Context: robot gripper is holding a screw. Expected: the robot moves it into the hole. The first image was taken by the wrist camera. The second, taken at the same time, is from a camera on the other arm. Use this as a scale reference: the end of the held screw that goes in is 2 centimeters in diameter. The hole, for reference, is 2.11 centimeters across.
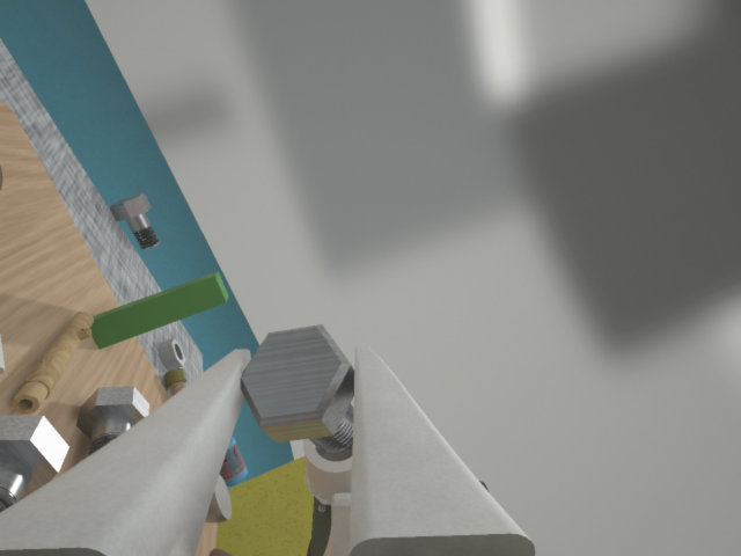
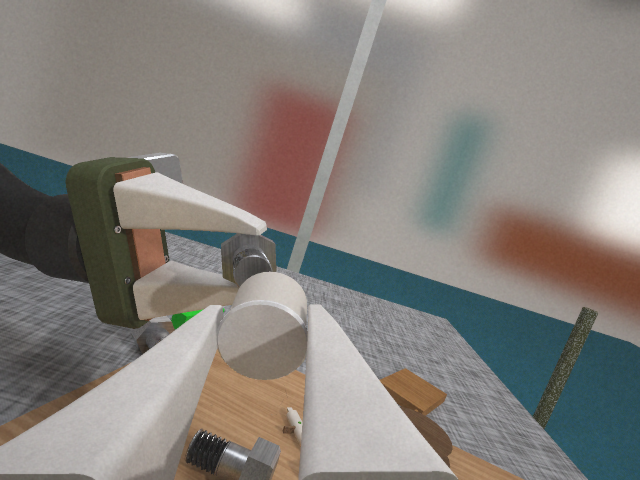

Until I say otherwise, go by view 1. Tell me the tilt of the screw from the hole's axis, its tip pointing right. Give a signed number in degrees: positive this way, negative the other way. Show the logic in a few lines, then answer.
Tip at (334, 427)
50 mm back along its center line: (291, 371)
If it were straight, that would be at (326, 336)
The difference has a component of 36.7 px left
At about 3.28 px/mm, that's 36.7 / 3.28 = 11.2 mm
Its rear end leans asin(11.2 / 50) = 13° that way, so its tip points right
Final answer: 13
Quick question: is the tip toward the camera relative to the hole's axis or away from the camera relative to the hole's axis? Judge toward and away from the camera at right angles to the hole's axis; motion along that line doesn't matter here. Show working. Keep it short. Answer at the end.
View 1: tip at (334, 427), hole at (337, 439)
View 2: tip at (253, 274), hole at (271, 304)
Let g be the gap along the axis, d the offset away from view 1's camera, and s the offset to the right in view 1
s ≈ -0.6 mm
In view 1 it looks 4.6 mm out along the axis: 0.53 g + 0.85 d = 4.6
In view 2 it looks -11.9 mm across the axis (right is positive): 0.99 d - 0.13 s = -11.9
Solving: g = 28.1 mm, d = -12.1 mm
Final answer: Toward
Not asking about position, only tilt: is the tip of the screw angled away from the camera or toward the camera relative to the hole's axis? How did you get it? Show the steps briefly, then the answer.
Tip at (334, 427)
50 mm back along its center line: (291, 371)
If it were straight, that would be at (326, 336)
The difference has a component of 25.2 px toward the camera
At about 2.43 px/mm, that's 25.2 / 2.43 = 10.4 mm
Its rear end leans asin(10.4 / 50) = 12° that way, so its tip points away from the camera
Final answer: Away
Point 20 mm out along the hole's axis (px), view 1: (335, 412)
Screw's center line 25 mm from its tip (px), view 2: (250, 264)
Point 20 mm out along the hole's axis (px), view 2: (276, 283)
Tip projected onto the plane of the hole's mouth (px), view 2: (243, 302)
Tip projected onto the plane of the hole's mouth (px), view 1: (338, 464)
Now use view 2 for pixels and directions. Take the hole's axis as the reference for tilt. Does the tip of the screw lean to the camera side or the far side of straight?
It leans to the camera side, by 15°.
